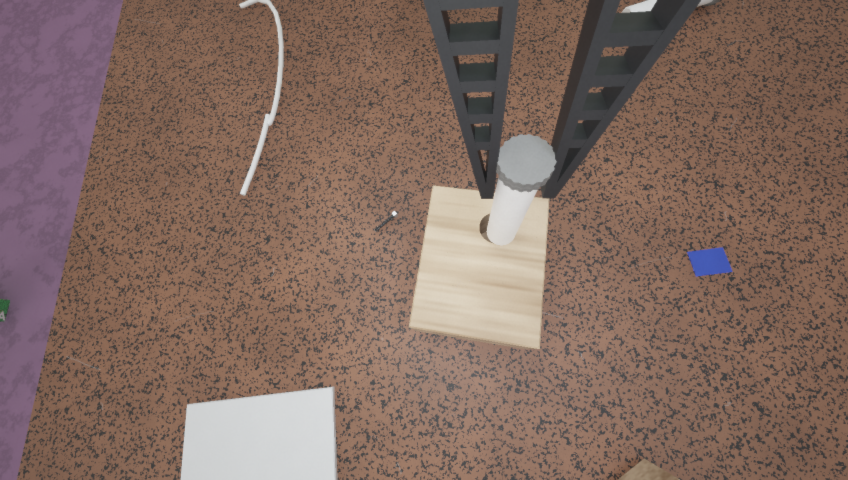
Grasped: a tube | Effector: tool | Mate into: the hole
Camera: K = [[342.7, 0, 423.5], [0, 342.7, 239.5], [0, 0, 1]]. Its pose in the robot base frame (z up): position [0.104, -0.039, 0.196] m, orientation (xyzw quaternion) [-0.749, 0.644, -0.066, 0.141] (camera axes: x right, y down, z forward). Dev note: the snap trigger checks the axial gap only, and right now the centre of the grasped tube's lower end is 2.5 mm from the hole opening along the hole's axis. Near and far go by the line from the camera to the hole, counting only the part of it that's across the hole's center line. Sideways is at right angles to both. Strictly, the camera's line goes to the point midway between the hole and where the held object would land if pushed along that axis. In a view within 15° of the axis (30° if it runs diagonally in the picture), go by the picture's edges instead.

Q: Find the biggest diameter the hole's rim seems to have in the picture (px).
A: 33 px
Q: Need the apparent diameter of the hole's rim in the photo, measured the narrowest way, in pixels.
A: 31 px
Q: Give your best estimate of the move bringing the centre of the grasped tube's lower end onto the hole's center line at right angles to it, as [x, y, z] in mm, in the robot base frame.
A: [3.2, 2.8, 0.0]
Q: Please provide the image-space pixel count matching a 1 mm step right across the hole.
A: 1.8
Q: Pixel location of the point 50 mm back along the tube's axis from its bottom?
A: [514, 193]
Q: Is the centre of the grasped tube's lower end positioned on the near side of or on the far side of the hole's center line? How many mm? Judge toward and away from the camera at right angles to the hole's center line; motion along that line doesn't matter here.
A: Near side, 2.5 mm
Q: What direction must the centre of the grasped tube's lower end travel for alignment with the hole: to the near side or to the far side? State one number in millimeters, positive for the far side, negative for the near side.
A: 2.5
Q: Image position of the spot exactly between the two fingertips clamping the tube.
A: [516, 192]
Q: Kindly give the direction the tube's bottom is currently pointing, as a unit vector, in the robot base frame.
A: [0.00, -0.02, -1.00]
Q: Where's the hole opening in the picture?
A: [495, 227]
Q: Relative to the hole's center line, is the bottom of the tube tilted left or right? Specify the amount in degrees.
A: Right, 1°
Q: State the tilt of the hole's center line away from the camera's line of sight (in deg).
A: 20°
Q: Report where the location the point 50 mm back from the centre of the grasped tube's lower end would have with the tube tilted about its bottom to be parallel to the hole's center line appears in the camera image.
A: [516, 194]
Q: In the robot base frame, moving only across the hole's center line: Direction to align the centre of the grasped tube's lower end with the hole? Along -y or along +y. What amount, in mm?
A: +y, 2.8 mm
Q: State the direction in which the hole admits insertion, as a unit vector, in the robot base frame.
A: [0.00, 0.00, -1.00]
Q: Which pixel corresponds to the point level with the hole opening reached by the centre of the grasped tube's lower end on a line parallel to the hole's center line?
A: [500, 233]
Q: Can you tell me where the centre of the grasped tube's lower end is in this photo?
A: [500, 232]
